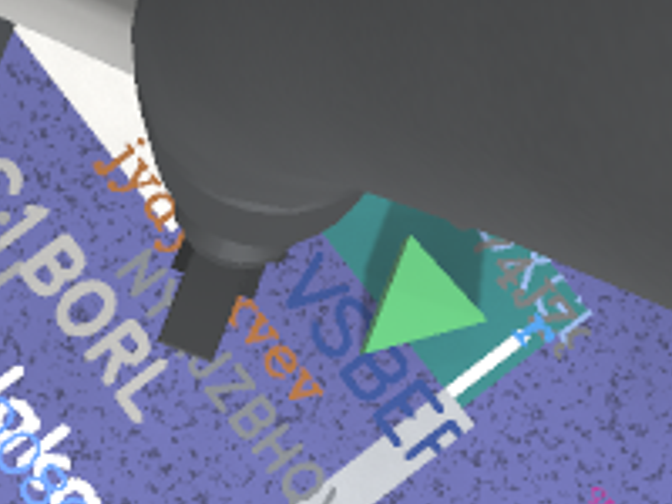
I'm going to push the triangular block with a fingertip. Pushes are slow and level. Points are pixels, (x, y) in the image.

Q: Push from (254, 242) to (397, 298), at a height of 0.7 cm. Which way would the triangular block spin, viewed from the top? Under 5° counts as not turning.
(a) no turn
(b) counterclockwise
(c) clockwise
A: a
